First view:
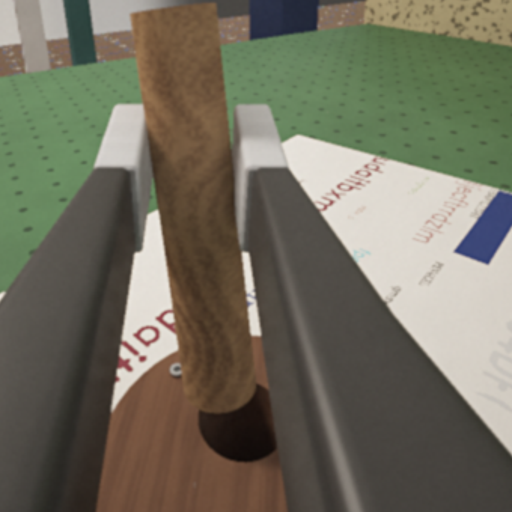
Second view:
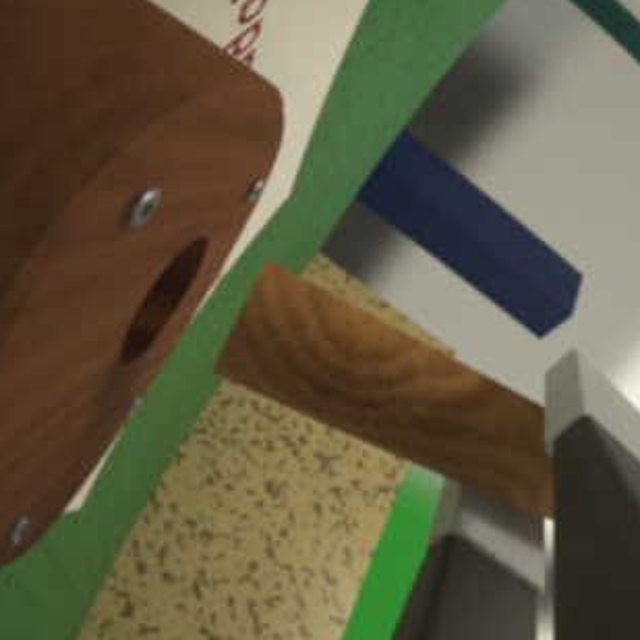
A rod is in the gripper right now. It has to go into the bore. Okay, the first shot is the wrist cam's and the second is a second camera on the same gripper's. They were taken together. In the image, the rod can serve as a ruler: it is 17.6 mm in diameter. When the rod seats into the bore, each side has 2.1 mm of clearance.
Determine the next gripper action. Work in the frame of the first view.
Swing the rod's rear end 4° to the right and 9° nearer to the camera, pivoting on its tip. Shift the rod 0.51 cm to the right. Then slide it straight in.
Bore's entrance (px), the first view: (241, 417)
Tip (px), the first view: (219, 383)
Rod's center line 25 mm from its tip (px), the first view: (208, 290)
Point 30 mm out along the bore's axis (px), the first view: (239, 323)
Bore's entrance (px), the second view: (164, 301)
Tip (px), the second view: (238, 315)
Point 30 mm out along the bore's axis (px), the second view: (326, 413)
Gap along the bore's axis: 1.12 cm
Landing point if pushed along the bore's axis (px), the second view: (179, 272)
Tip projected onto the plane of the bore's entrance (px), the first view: (221, 416)

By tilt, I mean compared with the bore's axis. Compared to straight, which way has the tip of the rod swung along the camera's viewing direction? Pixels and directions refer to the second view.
Toward the camera

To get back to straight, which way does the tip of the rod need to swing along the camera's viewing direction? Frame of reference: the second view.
Away from the camera
